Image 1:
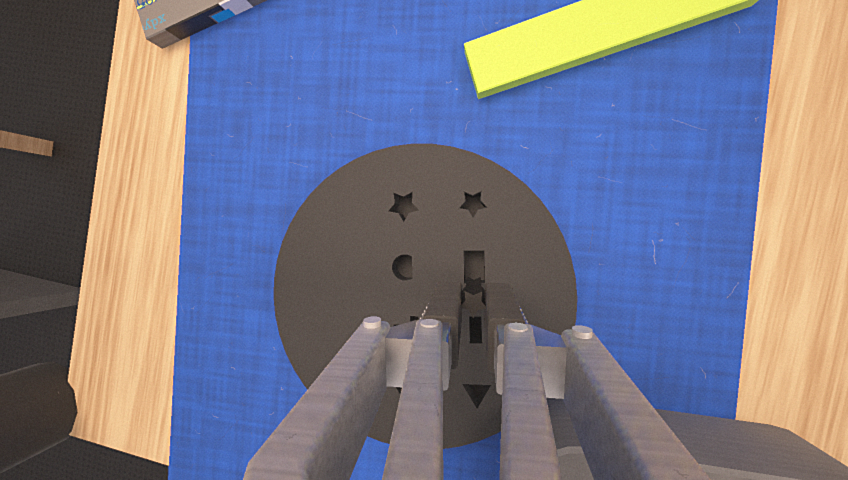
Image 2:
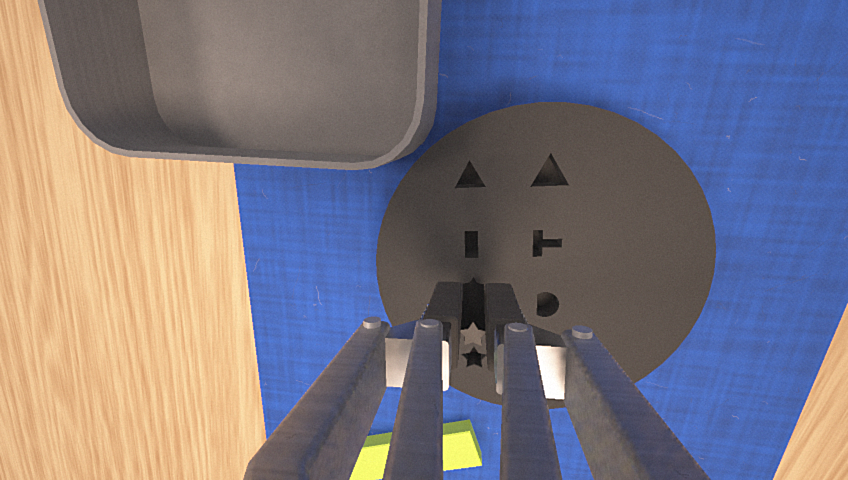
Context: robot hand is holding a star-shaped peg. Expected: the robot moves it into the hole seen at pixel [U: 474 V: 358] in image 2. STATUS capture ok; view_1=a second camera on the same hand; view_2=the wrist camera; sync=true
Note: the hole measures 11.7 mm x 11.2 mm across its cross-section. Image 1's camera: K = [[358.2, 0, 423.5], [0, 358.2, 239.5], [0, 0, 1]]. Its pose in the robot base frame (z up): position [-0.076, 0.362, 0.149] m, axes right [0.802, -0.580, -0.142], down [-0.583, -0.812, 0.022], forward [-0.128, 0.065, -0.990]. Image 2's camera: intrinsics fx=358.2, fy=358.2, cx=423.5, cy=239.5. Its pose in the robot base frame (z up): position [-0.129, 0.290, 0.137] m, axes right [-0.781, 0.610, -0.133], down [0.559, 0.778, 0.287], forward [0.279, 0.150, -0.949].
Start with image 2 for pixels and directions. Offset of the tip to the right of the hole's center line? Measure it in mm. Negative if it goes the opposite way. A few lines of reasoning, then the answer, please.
Tip at (473, 287), hole at (474, 358)
Gap along the axis ≈ 0.1 mm
Pushed straight in, it lands at (473, 287)
Its miss has a component of 1.1 px to the left
Scale that way ≈ 2.23 px/mm
Offset = 1.1 / 2.23 = 0.5 mm
Answer: -0.5

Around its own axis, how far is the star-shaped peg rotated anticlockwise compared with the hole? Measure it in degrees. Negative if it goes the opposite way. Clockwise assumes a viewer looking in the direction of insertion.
-2

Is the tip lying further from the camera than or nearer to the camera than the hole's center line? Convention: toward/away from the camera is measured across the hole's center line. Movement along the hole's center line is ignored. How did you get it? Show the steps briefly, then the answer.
Tip at (473, 287), hole at (474, 358)
Gap along the axis ≈ 0.1 mm
Pushed straight in, it lands at (473, 287)
Its miss has a component of 71.0 px nearer to the camera
Scale that way ≈ 1.96 px/mm
Offset = 71.0 / 1.96 = 36.2 mm
Answer: Nearer

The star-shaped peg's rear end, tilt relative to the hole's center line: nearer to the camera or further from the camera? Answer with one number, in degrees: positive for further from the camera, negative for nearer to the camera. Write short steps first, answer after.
If it were straight, the star-shaped peg would be seen about 24° from end-on
It's seen about 24° from end-on
Its rear end leans 24 - 24 = 0°
Answer: 0

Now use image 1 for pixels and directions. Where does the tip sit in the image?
(473, 285)

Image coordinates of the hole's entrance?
(472, 203)

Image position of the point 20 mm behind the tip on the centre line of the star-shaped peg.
(473, 293)

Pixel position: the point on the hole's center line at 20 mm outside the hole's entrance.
(472, 199)

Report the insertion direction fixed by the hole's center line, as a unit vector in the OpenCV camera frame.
[0.14, -0.02, 0.99]

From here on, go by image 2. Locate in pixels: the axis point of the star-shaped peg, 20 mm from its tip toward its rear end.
(473, 308)

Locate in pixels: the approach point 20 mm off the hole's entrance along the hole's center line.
(474, 387)

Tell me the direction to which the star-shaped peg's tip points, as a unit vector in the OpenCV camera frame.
[0.13, -0.29, 0.95]

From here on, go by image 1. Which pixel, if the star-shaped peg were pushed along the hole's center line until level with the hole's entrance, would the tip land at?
(473, 285)
